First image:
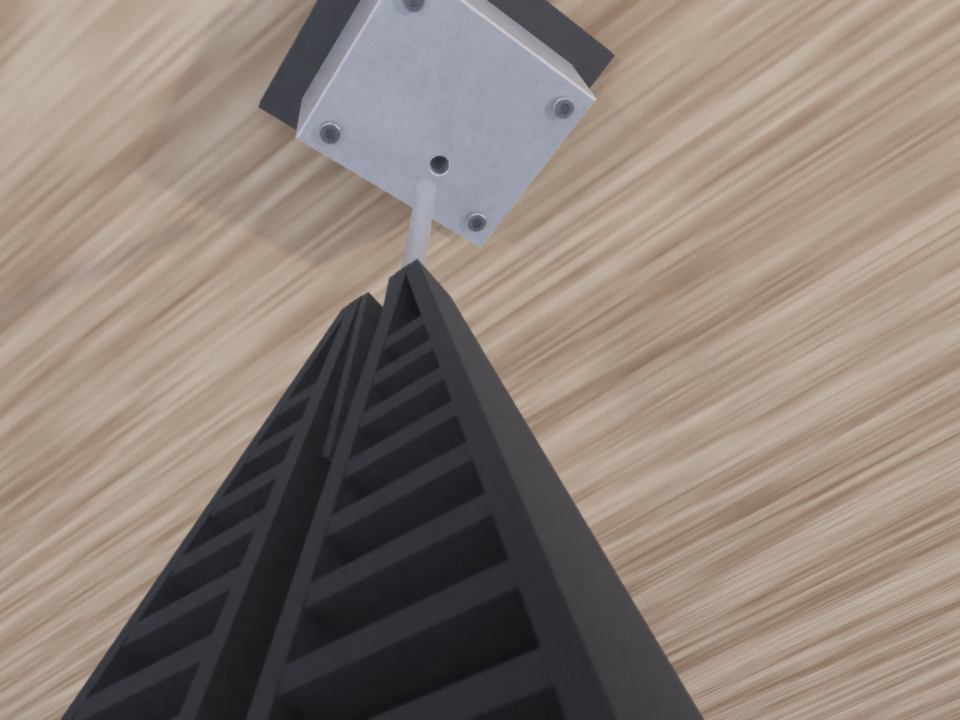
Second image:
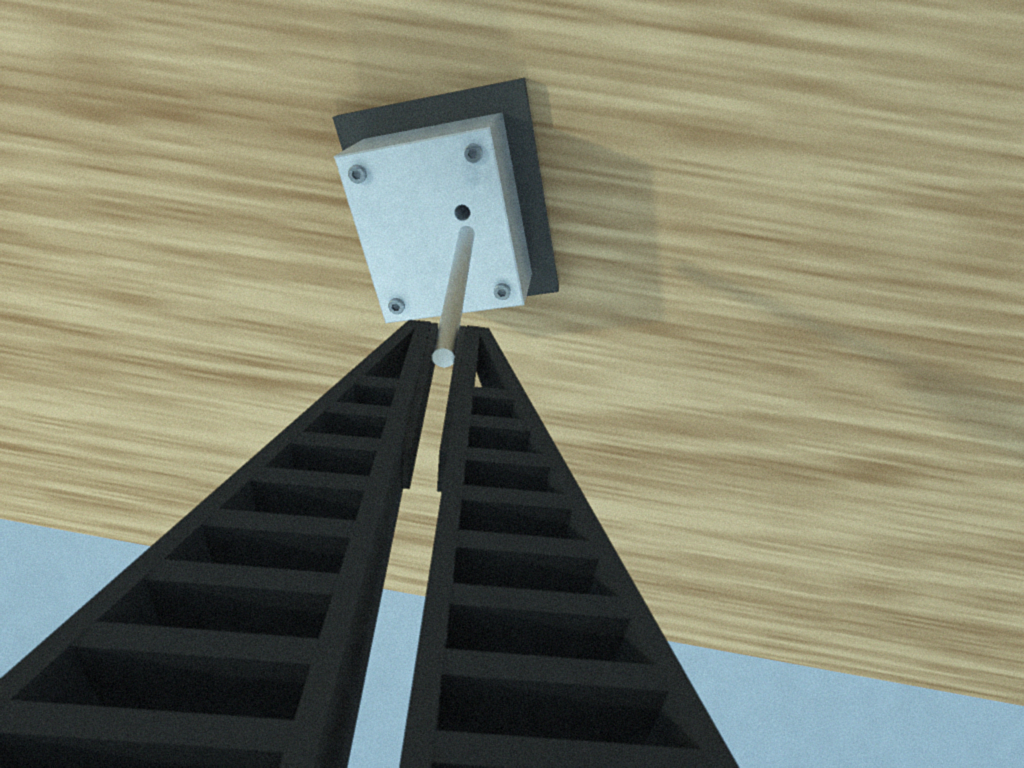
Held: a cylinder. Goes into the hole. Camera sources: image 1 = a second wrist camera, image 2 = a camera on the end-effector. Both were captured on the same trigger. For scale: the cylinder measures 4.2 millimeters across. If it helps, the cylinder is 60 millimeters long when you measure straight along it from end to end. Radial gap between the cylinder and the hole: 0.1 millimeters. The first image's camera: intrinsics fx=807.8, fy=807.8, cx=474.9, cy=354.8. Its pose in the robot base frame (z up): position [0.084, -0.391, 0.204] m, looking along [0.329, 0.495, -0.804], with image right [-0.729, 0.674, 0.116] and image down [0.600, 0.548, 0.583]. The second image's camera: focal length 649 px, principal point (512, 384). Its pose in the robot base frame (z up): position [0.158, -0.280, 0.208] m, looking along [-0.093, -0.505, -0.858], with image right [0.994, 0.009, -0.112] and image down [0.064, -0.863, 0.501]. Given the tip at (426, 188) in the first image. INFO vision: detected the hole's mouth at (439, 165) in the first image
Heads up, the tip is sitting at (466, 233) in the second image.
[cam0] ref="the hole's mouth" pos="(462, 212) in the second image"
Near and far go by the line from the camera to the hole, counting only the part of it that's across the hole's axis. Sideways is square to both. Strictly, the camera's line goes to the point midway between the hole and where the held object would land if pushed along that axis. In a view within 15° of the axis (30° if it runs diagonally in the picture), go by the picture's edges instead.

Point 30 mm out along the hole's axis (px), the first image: (451, 225)
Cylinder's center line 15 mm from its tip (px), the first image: (421, 220)
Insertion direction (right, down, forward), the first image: [-0.12, -0.58, 0.80]
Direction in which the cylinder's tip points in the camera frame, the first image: [0.02, -0.58, 0.81]
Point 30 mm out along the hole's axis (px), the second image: (439, 247)
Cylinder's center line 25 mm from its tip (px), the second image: (458, 276)
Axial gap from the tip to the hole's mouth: 11.2 mm
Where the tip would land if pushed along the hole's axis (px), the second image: (473, 221)
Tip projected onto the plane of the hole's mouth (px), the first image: (422, 168)
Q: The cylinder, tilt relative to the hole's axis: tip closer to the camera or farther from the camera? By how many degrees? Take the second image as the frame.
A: 1.7° closer
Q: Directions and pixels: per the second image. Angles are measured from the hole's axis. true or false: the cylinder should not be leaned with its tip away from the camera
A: false
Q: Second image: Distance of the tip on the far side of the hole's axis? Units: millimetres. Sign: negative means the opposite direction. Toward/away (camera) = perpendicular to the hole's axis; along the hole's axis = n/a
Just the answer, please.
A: 0.2
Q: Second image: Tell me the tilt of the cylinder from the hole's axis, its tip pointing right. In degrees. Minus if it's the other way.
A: -7.5
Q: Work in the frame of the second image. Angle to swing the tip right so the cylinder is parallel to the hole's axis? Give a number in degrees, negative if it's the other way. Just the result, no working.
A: 7.5
